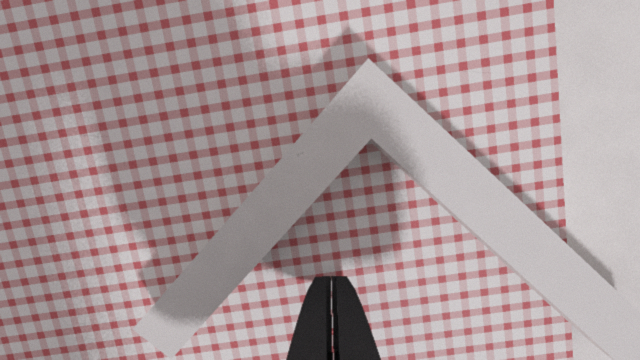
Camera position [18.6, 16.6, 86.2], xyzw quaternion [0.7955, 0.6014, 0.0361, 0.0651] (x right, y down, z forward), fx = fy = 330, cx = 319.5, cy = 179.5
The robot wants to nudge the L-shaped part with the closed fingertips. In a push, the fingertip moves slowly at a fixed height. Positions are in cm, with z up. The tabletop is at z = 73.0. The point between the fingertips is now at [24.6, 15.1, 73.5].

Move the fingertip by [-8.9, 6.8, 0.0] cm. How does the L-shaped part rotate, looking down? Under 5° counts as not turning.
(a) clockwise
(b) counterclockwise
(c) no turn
a

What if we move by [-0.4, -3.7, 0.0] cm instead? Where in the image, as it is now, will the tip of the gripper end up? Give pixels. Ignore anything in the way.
[242, 297]

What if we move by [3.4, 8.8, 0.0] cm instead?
[563, 305]
